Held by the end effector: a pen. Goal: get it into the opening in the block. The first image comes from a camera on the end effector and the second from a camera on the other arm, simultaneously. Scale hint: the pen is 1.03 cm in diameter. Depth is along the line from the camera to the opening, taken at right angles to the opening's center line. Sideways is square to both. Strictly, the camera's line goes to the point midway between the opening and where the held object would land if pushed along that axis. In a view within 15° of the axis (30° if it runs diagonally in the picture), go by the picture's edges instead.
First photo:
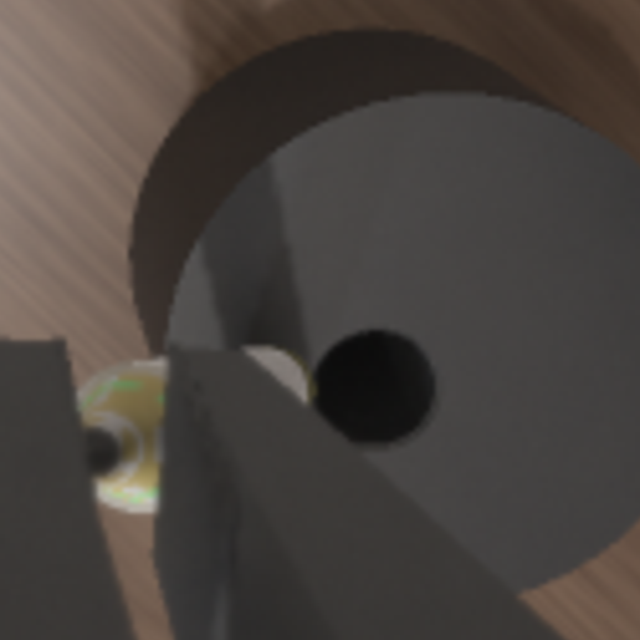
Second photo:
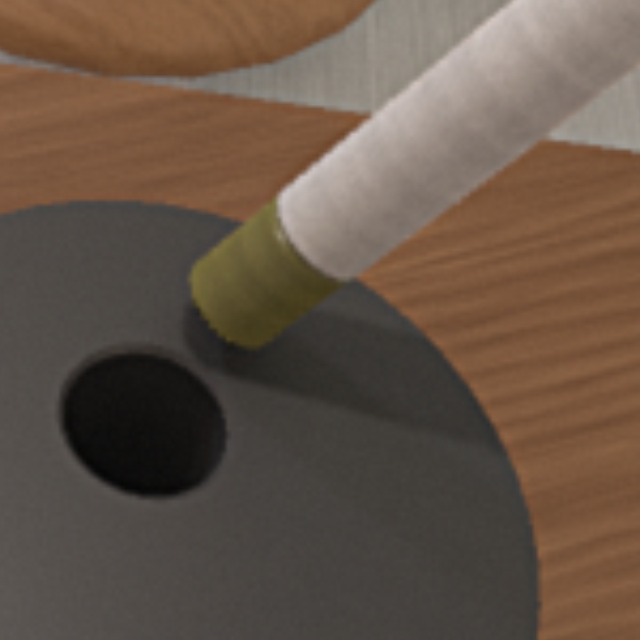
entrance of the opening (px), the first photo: (375, 390)
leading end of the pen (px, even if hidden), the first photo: (273, 386)
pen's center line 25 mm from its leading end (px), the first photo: (254, 393)
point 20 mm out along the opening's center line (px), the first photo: (419, 459)
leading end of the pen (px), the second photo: (224, 308)
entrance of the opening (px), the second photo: (147, 419)
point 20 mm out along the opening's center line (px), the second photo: (205, 303)
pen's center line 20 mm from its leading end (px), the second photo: (379, 187)
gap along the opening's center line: 2.7 mm
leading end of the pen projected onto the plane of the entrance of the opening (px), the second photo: (216, 323)
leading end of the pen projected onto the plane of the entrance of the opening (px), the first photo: (269, 378)
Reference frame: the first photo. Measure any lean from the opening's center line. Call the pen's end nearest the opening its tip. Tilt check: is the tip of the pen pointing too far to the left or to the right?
right
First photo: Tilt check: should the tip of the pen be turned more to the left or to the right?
left
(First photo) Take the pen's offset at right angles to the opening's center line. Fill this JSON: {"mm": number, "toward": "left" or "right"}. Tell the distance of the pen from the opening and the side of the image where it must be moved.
{"mm": 11.3, "toward": "right"}
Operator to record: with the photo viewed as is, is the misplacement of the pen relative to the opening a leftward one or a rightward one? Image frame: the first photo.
Leftward
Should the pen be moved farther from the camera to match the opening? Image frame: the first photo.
Yes
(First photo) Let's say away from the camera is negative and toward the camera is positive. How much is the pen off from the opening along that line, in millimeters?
+8.3 mm
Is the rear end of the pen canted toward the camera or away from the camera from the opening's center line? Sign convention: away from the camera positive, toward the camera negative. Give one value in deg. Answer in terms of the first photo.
-26
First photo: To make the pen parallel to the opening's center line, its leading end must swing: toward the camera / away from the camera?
toward
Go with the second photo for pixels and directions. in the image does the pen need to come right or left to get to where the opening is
left
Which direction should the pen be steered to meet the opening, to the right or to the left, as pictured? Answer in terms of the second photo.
It should be steered to the left.
